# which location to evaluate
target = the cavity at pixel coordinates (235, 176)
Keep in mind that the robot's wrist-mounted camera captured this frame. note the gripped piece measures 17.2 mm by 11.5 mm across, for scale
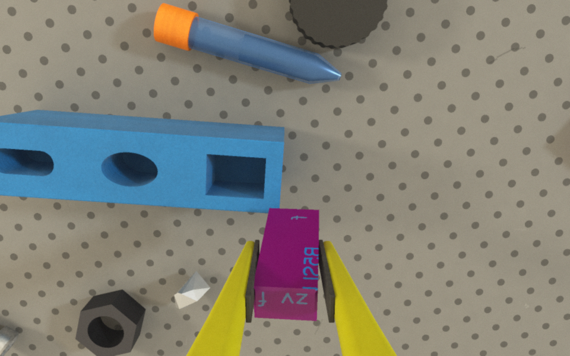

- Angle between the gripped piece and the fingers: 15 deg
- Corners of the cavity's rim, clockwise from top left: (206, 154), (266, 158), (263, 199), (205, 195)
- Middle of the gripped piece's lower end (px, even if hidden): (294, 221)

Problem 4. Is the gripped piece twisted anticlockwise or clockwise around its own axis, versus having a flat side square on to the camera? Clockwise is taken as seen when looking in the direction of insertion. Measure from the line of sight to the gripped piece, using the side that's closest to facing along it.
Anticlockwise

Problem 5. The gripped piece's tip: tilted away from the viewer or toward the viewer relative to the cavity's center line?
Toward
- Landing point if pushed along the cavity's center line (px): (294, 218)

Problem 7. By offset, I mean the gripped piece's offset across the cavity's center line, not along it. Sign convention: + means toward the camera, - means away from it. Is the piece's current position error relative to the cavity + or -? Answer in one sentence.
The error is -.

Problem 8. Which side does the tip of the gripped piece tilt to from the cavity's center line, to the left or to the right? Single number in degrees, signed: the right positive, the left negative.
2
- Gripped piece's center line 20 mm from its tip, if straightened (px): (295, 244)

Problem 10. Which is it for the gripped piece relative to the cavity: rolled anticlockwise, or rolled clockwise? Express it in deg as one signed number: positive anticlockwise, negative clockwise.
4

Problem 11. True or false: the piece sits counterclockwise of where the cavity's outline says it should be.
True.
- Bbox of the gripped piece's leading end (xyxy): [271, 208, 317, 234]
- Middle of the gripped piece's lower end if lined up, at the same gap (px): (234, 179)
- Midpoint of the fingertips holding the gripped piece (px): (288, 250)
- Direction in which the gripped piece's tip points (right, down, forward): [0.08, -0.47, 0.88]
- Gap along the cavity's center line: 3.1 mm
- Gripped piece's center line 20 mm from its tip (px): (290, 257)
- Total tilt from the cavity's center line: 14 deg
